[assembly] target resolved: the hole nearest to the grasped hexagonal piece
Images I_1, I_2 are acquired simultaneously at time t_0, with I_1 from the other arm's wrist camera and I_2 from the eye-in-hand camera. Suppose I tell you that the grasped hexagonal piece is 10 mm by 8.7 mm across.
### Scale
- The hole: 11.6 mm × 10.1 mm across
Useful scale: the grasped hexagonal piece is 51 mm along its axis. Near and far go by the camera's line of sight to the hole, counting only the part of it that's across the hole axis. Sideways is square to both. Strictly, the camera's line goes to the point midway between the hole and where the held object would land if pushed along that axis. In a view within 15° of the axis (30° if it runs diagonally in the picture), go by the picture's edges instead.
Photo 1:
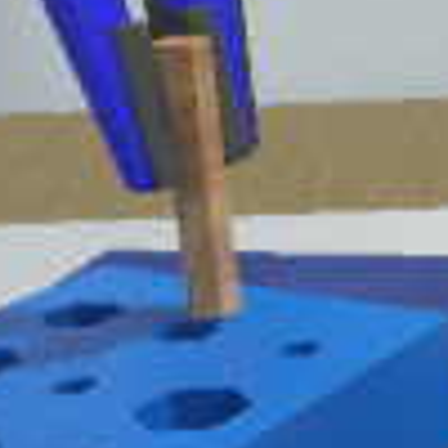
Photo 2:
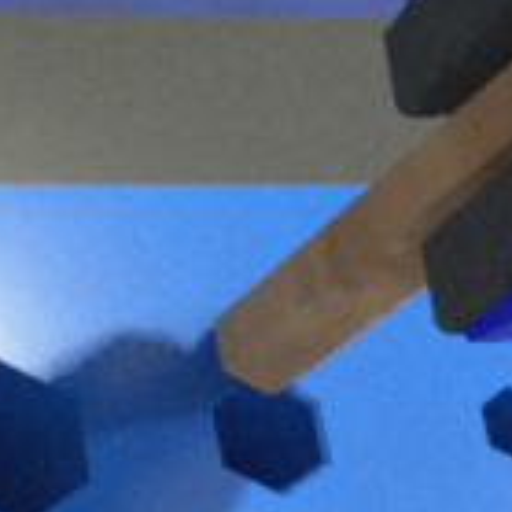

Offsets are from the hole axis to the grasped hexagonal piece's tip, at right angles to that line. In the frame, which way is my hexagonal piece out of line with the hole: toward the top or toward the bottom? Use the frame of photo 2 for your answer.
top

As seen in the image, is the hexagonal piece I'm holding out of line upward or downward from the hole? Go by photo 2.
upward
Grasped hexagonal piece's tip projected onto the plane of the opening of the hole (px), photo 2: (253, 351)
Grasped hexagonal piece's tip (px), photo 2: (262, 345)
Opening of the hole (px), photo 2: (270, 432)
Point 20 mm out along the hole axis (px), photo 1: (172, 226)
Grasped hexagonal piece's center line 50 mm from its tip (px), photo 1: (181, 44)
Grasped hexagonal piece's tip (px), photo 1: (214, 310)
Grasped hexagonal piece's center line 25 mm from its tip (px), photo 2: (460, 189)
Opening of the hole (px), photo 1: (186, 331)
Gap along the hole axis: 1.3 mm

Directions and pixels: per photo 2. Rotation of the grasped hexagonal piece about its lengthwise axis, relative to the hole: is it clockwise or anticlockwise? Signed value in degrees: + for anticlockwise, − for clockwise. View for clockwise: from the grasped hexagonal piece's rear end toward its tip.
-2
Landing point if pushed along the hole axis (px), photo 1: (215, 317)

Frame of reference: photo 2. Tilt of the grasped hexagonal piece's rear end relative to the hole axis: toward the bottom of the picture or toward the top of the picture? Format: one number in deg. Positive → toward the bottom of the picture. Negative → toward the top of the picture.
0

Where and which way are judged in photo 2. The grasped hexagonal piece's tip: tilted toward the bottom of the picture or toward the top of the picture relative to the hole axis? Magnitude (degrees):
0°
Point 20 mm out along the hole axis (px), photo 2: (424, 327)
